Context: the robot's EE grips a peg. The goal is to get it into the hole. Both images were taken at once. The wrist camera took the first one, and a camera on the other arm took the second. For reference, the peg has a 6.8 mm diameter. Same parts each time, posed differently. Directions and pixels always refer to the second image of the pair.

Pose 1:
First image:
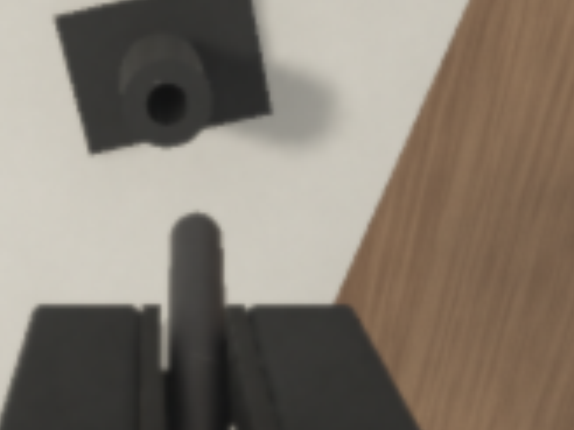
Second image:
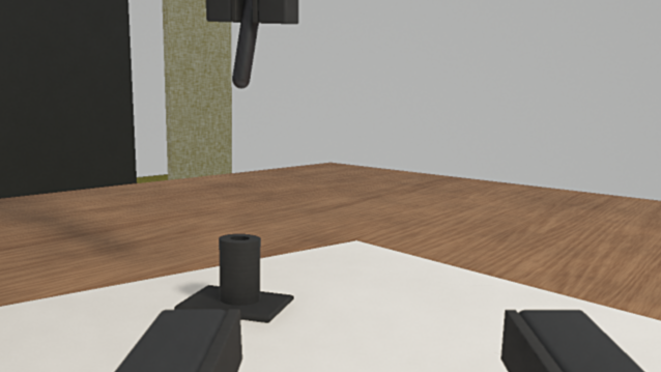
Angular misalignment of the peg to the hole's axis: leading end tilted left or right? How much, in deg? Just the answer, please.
Left, 9°
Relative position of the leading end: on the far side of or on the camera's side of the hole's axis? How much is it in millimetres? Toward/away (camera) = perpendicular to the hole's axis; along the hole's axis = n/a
Far side, 2 mm
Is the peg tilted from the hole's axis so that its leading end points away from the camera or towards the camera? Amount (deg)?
Towards, 6°
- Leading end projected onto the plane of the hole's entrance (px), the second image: x=239, y=237

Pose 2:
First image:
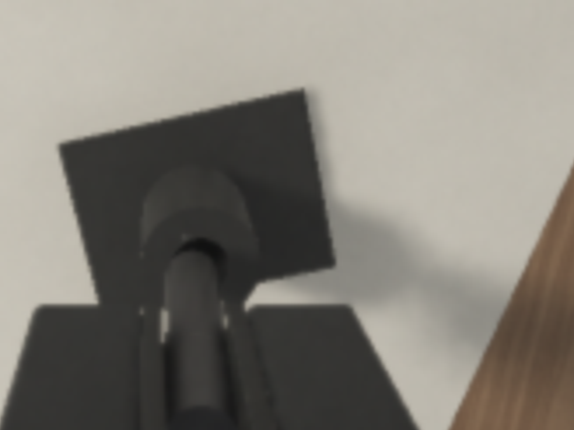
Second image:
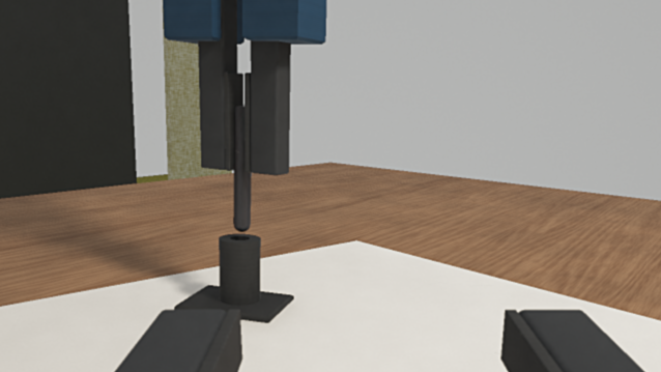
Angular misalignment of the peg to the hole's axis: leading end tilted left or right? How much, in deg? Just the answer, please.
Left, 1°
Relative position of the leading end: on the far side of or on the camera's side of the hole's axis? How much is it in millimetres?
Camera's side, 1 mm
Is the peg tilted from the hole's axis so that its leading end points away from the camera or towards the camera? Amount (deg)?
0°
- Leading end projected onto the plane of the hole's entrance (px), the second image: x=241, y=238

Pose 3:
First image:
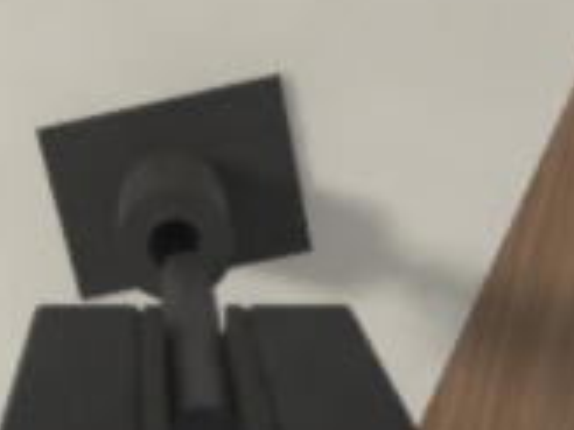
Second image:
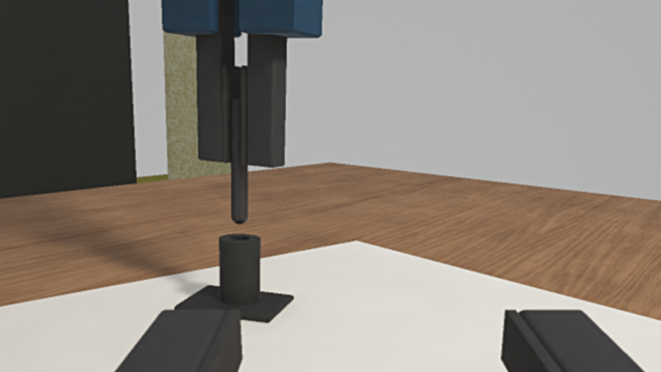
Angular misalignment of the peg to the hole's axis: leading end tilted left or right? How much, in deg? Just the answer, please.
0°
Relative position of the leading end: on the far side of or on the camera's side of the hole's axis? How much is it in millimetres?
Far side, 2 mm
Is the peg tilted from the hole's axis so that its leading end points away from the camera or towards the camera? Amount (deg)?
0°
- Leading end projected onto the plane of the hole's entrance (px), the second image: x=239, y=237

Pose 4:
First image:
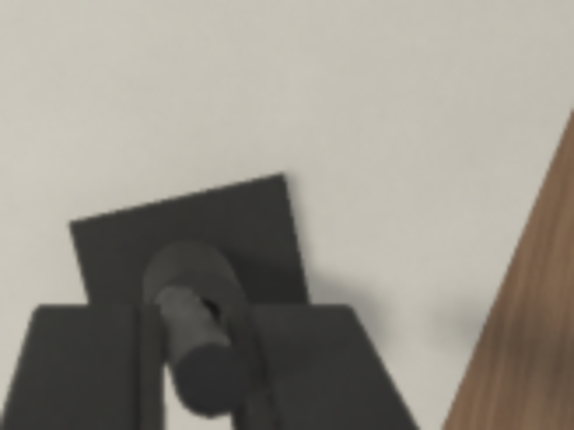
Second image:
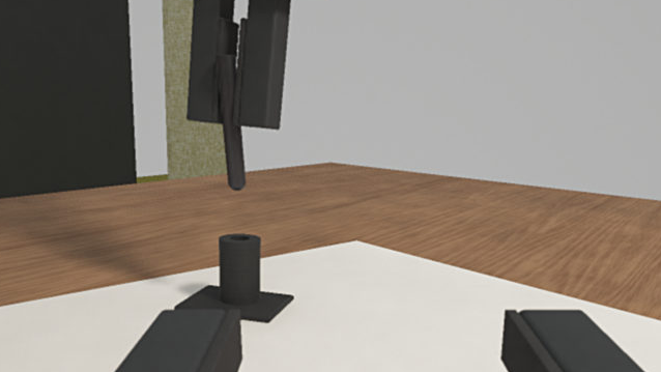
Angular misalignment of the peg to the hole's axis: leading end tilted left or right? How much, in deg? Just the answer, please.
Right, 5°
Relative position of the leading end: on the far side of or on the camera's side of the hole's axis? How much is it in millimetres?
Camera's side, 9 mm
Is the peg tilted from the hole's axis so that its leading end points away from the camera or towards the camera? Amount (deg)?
Away, 5°
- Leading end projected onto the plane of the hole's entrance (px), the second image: x=237, y=243

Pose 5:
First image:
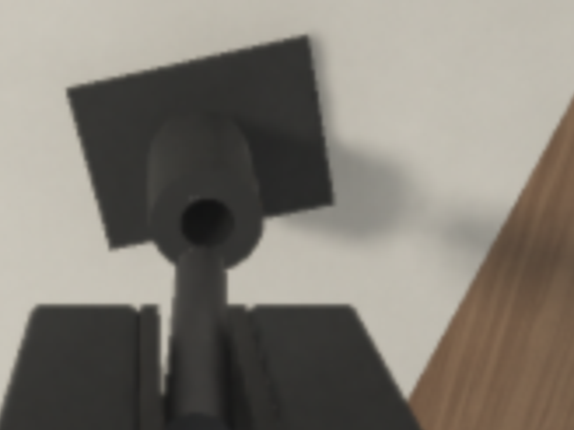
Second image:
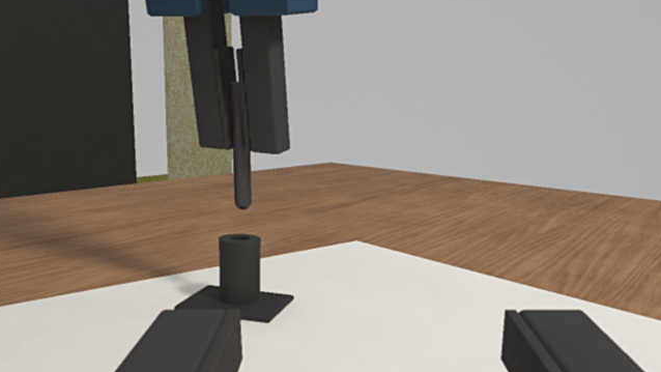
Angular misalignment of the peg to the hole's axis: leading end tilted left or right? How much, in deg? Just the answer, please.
Right, 2°
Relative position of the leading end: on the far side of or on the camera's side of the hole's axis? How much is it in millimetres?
Camera's side, 1 mm
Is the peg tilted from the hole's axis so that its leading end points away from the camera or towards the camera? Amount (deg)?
Away, 8°
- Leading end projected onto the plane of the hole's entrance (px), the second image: x=243, y=238

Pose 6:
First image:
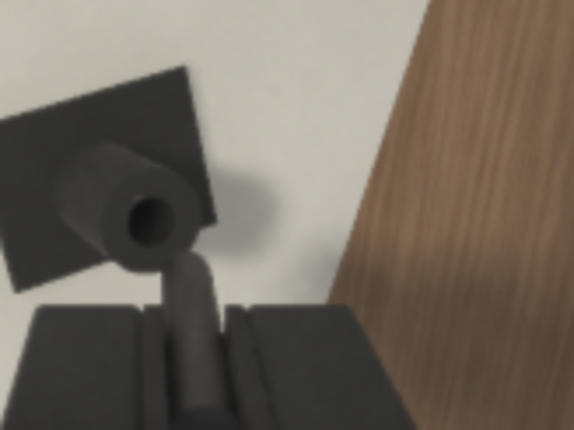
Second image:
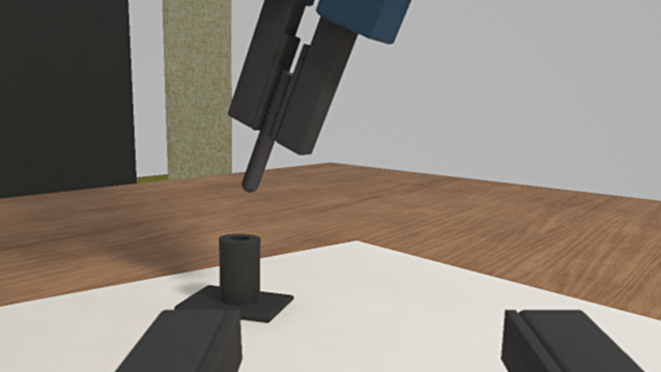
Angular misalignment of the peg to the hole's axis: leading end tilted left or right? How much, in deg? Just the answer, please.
Left, 18°
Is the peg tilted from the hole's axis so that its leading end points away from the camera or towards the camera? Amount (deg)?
Away, 12°
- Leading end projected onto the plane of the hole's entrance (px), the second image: x=247, y=238
